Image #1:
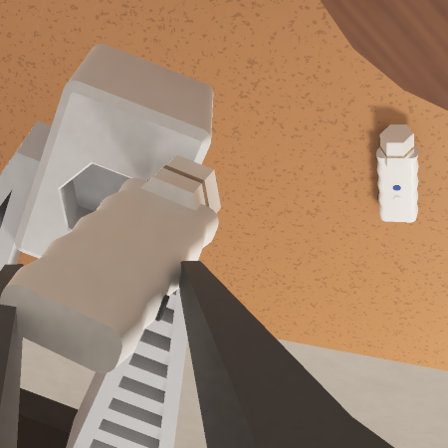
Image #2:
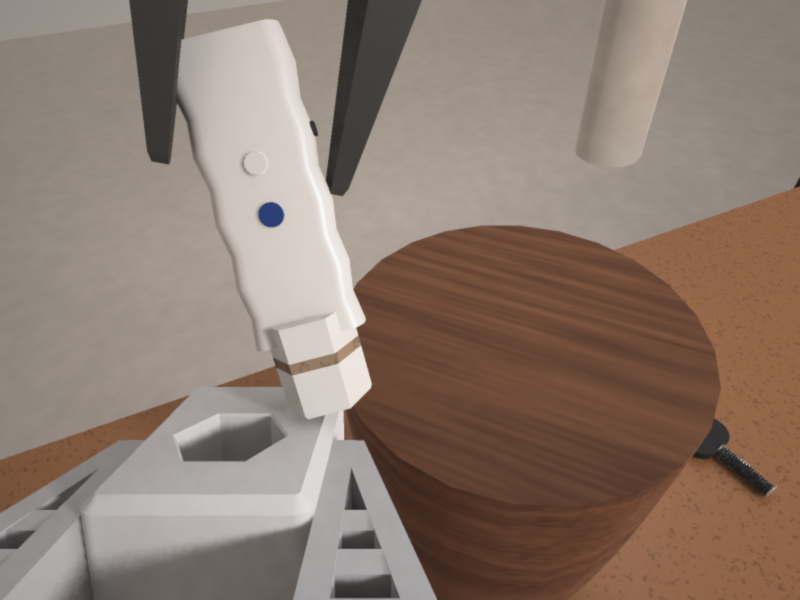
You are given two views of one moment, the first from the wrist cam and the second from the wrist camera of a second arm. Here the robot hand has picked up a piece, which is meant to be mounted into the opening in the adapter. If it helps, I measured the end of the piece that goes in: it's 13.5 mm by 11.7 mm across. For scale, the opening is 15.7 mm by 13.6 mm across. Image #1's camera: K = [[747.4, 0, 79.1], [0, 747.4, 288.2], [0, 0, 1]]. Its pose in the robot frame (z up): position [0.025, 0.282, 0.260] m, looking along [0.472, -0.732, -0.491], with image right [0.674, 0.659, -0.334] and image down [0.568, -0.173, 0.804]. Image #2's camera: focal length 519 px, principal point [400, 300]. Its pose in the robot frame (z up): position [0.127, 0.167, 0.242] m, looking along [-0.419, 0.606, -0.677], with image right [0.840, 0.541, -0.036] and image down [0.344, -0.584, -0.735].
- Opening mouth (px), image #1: [100, 204]
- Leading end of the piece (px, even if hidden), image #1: [185, 191]
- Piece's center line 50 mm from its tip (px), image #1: [70, 315]
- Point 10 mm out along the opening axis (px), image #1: [91, 227]
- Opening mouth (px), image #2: [230, 435]
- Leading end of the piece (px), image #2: [331, 398]
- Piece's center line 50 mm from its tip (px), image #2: [231, 65]
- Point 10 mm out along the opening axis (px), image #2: [225, 368]
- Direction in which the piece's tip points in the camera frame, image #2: [0.24, 0.94, 0.23]
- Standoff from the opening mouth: 1.7 mm
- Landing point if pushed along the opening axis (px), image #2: [331, 408]
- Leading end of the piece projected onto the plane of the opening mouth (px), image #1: [186, 188]

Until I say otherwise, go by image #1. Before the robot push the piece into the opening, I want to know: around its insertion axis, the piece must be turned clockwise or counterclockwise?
Clockwise

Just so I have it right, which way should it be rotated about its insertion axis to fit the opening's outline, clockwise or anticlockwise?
Clockwise

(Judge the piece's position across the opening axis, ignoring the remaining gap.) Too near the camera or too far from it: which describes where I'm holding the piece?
Too near the camera.

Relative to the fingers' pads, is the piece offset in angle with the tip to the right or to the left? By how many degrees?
Right, 24°

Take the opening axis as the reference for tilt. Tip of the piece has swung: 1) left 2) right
2

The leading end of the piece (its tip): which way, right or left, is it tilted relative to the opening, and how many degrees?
Right, 14°

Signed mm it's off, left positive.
-14.2 mm

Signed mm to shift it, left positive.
14.2 mm

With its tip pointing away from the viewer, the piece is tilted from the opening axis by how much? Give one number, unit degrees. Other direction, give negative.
1

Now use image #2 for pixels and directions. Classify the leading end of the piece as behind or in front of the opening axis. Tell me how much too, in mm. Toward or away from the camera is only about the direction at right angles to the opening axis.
Behind, 5.6 mm

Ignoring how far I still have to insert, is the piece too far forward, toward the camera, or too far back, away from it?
It's too far back.

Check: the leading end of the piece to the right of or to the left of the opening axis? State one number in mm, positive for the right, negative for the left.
14.8

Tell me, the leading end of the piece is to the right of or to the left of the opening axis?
Right
